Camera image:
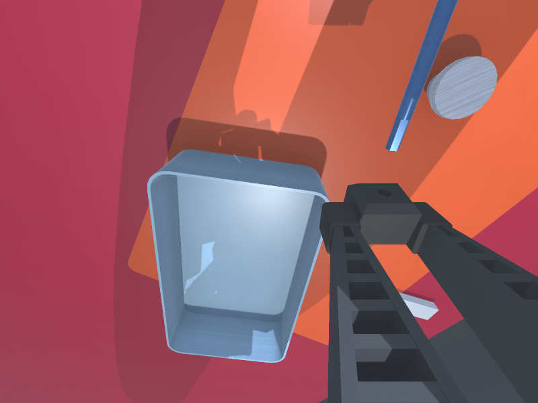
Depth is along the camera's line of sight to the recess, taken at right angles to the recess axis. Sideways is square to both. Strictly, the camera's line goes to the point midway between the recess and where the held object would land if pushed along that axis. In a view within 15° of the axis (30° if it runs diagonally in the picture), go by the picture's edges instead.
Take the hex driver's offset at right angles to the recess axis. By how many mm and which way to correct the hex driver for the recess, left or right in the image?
2.4 mm right
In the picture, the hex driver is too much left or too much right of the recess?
Too much left
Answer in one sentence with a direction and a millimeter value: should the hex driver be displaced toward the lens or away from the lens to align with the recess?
It should be displaced 6.6 mm toward the lens.
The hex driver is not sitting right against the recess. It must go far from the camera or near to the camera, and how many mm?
Near to the camera, by 6.6 mm.
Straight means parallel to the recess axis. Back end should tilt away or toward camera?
toward
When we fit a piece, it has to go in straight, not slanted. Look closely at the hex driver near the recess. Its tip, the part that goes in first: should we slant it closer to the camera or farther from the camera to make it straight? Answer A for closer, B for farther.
B
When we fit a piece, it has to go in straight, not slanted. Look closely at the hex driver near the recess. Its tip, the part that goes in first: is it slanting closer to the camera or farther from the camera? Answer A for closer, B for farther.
A
